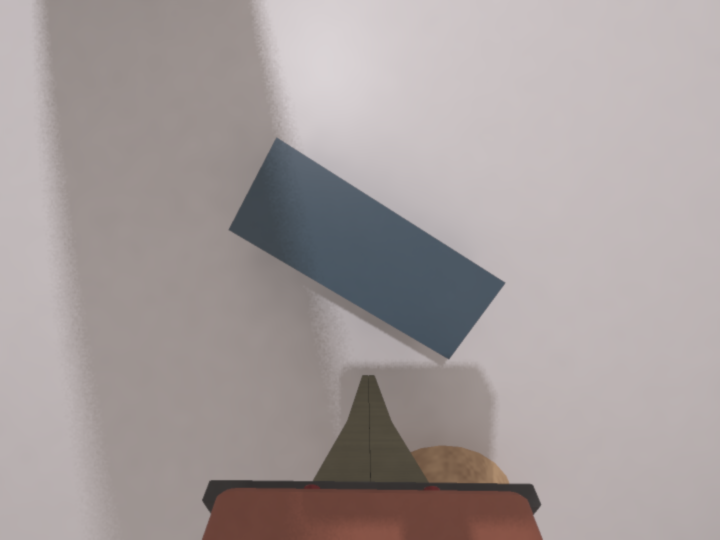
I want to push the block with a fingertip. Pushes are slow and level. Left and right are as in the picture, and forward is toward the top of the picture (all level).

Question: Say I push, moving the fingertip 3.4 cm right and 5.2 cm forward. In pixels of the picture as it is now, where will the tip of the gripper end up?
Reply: (451, 264)

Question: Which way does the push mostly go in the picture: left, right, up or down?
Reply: up

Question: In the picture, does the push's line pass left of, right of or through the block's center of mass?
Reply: Right of it

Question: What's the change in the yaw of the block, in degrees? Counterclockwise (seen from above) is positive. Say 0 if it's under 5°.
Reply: 31
